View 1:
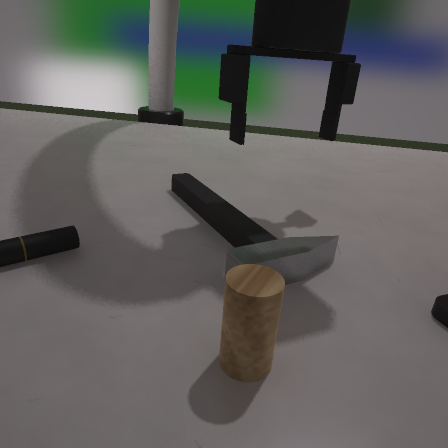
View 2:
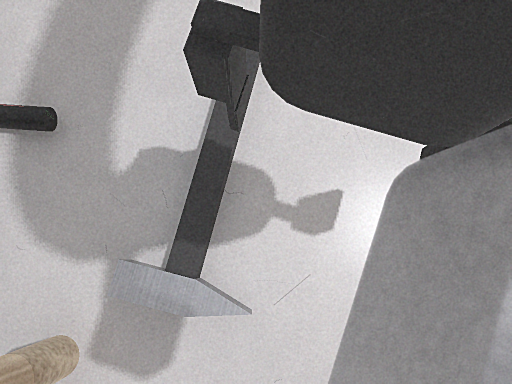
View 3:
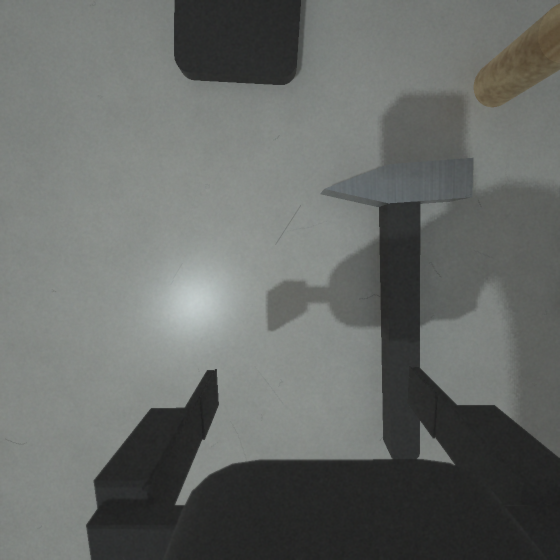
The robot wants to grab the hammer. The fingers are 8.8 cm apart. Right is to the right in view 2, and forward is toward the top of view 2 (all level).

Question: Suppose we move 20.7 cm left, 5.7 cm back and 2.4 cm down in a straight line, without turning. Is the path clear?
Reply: Yes.
